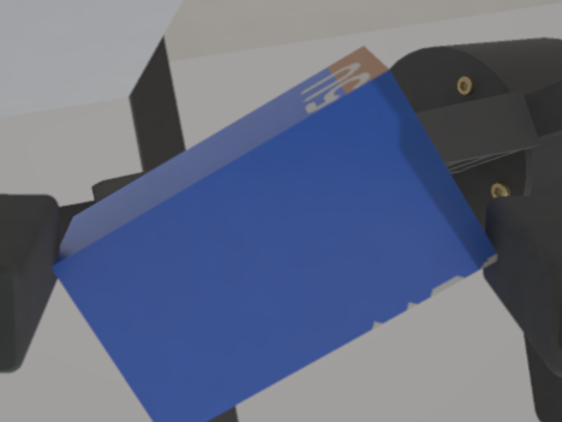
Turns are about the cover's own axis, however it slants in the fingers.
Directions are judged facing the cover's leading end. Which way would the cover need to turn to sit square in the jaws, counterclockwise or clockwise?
counterclockwise

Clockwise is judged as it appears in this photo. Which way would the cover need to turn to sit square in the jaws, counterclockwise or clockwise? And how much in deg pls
clockwise, 31°
